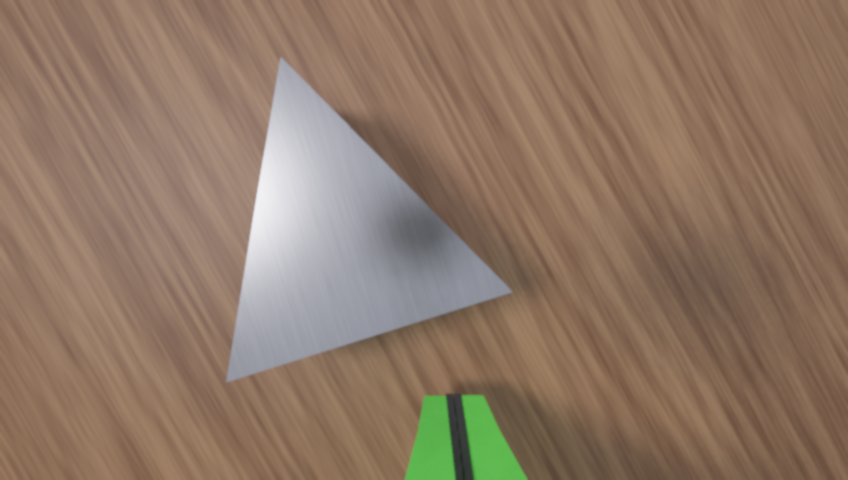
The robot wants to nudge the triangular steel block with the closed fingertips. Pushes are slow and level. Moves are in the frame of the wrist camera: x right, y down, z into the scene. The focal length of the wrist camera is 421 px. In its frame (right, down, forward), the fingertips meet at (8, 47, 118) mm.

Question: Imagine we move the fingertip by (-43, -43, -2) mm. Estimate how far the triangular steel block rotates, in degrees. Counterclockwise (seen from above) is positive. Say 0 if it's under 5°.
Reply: -33

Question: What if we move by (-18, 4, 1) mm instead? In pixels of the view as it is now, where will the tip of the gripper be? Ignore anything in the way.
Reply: (389, 421)
